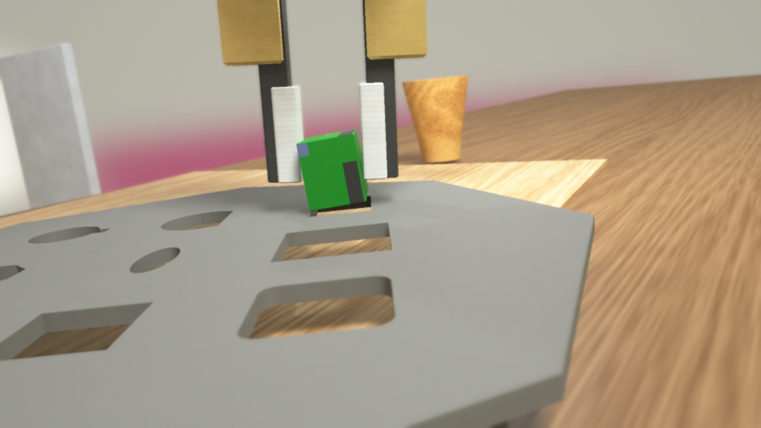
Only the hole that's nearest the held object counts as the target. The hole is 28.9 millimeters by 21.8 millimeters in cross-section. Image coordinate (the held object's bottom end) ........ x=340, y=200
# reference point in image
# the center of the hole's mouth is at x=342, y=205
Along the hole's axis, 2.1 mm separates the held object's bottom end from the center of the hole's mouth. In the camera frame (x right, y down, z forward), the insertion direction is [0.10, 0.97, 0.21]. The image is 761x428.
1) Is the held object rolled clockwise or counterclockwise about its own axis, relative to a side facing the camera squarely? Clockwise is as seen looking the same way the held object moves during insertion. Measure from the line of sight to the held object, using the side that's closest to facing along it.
Clockwise
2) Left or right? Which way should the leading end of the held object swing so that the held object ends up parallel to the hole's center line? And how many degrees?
4 degrees left
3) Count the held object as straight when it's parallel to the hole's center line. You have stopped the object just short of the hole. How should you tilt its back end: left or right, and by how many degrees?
Right, 4°
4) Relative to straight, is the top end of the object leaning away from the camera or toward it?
It leans 2 degrees away from the camera.
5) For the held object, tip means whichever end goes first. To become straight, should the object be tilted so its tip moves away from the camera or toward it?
It should be tilted so its tip moves away from the camera.
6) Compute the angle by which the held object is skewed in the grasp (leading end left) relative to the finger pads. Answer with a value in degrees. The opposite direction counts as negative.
-8
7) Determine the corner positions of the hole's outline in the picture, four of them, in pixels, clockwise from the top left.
x=316, y=201, x=370, y=195, x=371, y=210, x=309, y=216
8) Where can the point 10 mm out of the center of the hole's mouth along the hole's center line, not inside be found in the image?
x=338, y=179
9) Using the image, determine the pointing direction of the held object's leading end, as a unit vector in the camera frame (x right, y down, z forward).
[0.18, 0.97, 0.19]
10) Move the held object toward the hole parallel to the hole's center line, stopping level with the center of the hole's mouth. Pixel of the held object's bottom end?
x=341, y=205
